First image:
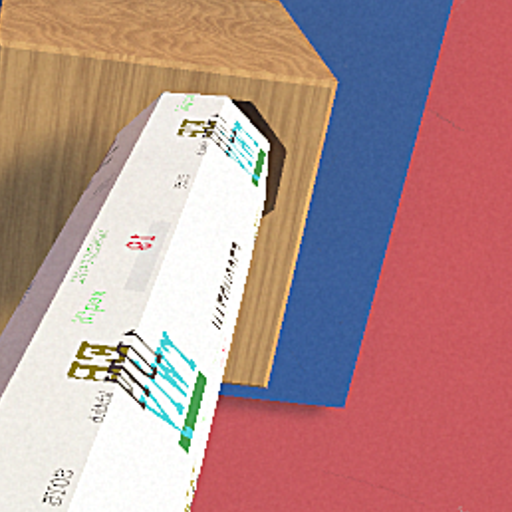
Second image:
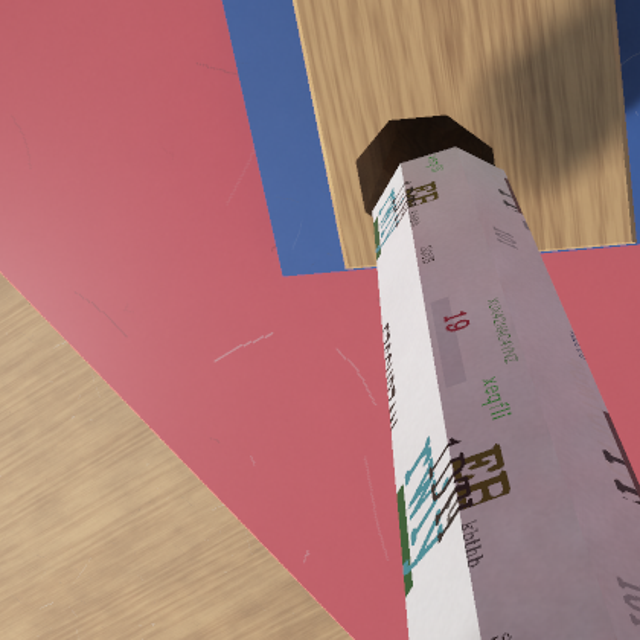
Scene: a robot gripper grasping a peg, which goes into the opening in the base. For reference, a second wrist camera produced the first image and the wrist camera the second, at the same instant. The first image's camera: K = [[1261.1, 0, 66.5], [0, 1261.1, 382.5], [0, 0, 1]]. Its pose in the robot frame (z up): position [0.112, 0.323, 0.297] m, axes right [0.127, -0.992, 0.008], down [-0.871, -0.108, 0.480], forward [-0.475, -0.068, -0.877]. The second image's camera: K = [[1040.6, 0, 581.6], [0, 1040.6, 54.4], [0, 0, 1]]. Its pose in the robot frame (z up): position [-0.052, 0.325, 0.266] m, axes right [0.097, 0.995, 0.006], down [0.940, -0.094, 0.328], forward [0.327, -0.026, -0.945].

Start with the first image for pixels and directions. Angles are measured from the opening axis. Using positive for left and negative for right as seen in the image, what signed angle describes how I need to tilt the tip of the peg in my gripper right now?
12.9°

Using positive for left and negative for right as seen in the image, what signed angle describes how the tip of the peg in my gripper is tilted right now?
-12.9°

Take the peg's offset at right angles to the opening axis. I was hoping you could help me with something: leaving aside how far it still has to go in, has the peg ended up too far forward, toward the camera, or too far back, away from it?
forward

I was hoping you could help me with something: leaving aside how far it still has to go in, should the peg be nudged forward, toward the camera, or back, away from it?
back

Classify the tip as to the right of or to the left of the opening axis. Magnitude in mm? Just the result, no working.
Left, 2.4 mm

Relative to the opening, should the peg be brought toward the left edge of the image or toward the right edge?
It should be brought toward the right edge.

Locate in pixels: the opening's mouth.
(206, 171)

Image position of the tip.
(191, 167)

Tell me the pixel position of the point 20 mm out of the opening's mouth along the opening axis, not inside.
(218, 210)

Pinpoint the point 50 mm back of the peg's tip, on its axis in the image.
(143, 287)

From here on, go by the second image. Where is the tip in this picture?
(446, 215)

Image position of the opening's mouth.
(428, 180)

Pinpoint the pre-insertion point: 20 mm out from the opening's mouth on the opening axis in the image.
(413, 228)

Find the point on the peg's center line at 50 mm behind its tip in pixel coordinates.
(479, 346)

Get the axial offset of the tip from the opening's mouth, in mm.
9.4 mm

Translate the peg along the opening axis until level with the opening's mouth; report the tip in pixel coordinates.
(451, 193)

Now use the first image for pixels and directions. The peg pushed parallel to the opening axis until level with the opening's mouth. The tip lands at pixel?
(186, 150)
